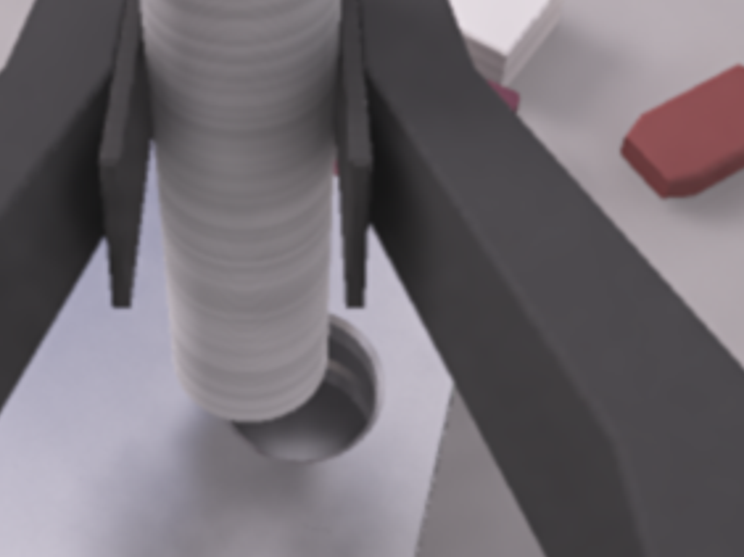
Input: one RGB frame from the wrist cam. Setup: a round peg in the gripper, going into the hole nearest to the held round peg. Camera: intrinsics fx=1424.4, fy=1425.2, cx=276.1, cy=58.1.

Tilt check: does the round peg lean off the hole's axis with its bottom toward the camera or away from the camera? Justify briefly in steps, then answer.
If it were straight, the round peg would be seen about 28° from end-on
It's seen about 35° from end-on
Its back end leans 35 - 28 = 7° away from the camera, so its bottom points toward the camera
Answer: toward
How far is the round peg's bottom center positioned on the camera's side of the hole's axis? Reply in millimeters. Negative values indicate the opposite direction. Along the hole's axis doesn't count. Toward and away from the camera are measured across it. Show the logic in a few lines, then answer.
Bottom at [250, 362], hole at [300, 382]
Gap along the axis ≈ 14.3 mm
Pushed straight in, it lands at [251, 407]
Its miss has a component of 24.5 px toward the camera
Scale that way ≈ 6.09 px/mm
Offset = 24.5 / 6.09 = 4.0 mm
Answer: 4.0
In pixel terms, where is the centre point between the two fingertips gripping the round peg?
[244, 30]
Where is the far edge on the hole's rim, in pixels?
[299, 313]
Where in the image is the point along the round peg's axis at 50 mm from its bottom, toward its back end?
[243, 118]
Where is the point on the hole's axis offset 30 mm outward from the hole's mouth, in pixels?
[303, 281]
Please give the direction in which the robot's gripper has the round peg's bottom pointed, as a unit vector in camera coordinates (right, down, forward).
[0.00, 0.73, 0.69]
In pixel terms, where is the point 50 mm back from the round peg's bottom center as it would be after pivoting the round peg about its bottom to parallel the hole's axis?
[244, 158]
